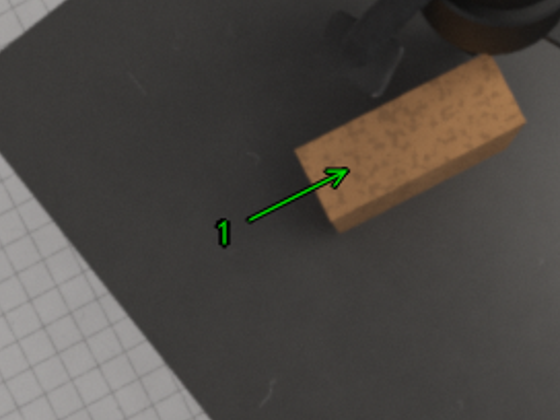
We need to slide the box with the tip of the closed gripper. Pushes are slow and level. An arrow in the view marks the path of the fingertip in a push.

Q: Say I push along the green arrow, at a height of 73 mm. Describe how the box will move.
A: It slides along with almost no turn.

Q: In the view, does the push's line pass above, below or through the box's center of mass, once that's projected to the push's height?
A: Through it

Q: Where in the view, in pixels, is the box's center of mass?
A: (408, 149)

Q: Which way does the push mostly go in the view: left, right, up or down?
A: right
